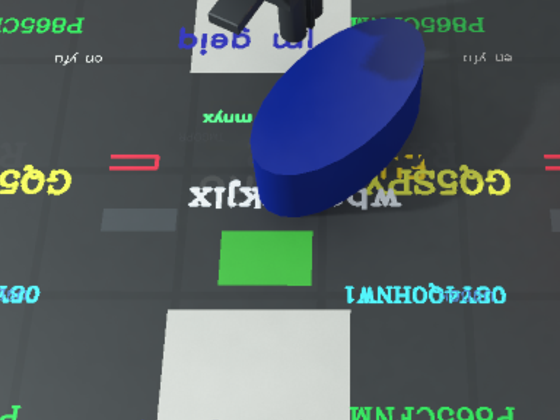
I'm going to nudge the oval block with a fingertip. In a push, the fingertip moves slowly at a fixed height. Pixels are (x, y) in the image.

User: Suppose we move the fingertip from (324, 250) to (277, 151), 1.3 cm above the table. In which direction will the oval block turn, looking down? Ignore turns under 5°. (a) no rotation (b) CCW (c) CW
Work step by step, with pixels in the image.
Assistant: In the image, it goes mostly up.
The center of mass is at (340, 116). Projected to the push's height, it's at (340, 122).
The push's line passes left of the center of mass.
Pushing up, left of the center of mass, turns it clockwise.
Answer: c
